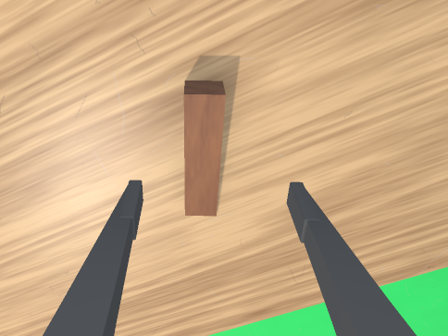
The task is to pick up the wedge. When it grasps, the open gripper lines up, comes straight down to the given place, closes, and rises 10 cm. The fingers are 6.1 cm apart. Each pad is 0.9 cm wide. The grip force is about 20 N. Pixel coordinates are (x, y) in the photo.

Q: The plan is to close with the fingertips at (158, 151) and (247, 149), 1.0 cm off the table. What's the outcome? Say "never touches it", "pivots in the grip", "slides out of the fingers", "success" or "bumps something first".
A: success
